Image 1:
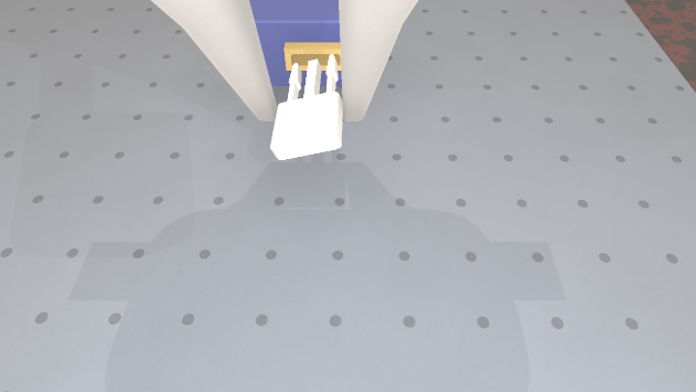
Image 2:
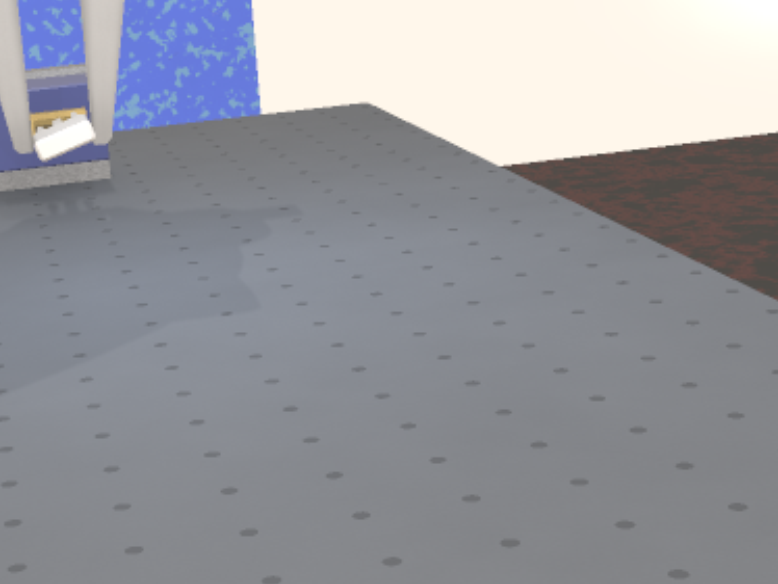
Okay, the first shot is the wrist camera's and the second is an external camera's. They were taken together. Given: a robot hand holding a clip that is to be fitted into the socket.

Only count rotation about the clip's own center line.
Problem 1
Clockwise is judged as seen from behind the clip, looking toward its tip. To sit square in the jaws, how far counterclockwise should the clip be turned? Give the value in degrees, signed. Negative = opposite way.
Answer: -17

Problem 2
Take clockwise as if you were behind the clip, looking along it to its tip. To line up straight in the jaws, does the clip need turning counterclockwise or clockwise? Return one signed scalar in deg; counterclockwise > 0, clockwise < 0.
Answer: -17
